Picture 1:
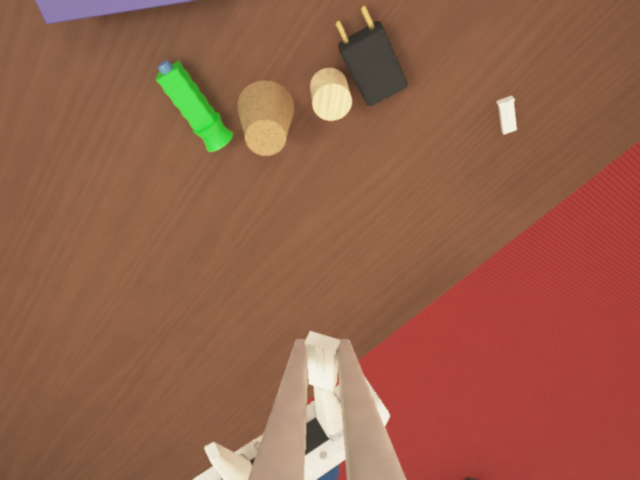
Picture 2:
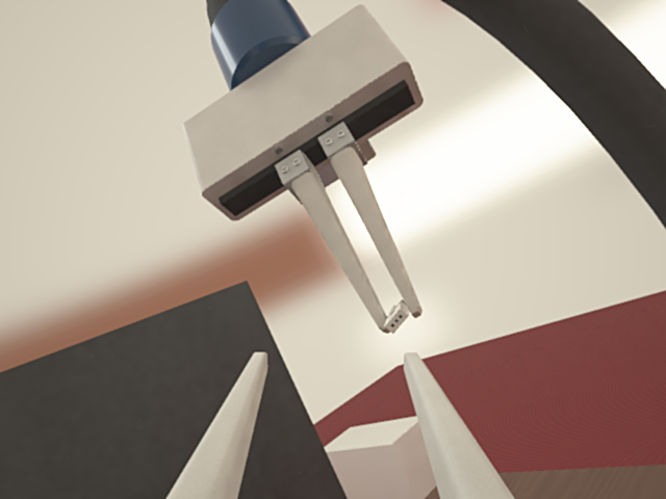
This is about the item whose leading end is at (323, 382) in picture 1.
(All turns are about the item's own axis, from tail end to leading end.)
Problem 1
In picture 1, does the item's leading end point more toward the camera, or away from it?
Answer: Away

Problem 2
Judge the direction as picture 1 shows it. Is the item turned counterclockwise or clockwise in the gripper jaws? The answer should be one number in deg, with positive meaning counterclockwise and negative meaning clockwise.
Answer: -20.2

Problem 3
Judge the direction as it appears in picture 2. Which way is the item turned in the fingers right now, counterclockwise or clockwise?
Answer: Counterclockwise
